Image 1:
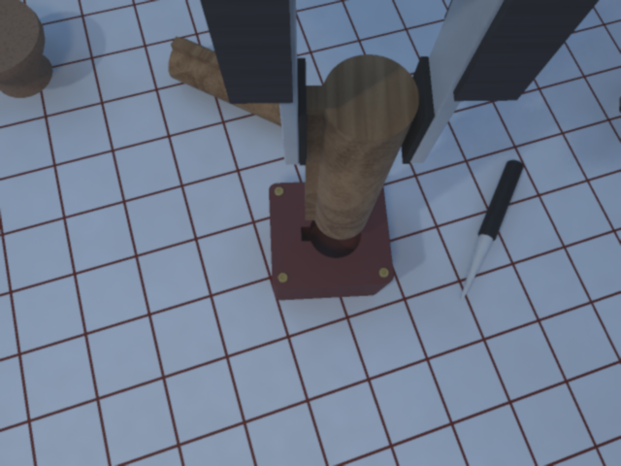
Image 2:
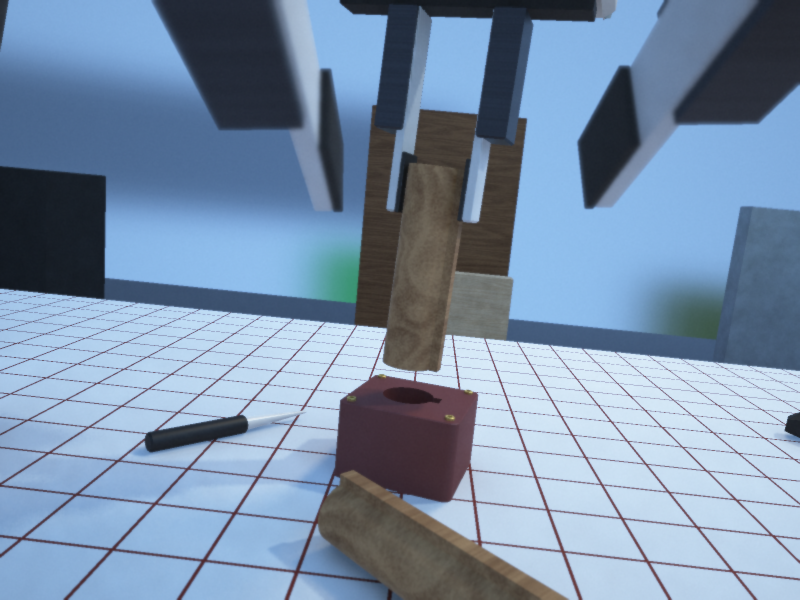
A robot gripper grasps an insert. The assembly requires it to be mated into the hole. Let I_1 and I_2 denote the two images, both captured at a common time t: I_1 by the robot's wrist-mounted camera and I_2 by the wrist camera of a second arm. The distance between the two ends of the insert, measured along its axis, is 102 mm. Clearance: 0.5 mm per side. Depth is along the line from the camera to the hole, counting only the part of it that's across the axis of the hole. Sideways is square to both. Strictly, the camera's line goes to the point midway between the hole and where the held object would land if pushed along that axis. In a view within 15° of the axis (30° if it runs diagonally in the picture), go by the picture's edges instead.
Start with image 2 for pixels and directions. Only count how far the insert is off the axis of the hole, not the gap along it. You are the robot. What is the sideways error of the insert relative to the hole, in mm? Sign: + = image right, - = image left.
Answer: -2 mm
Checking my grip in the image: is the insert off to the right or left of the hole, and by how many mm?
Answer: Left, 2 mm
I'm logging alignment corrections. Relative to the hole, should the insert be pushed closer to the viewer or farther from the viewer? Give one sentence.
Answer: It should be pushed farther from the viewer.
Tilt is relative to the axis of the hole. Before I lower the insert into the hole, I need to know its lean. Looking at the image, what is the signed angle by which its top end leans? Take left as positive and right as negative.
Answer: -2°
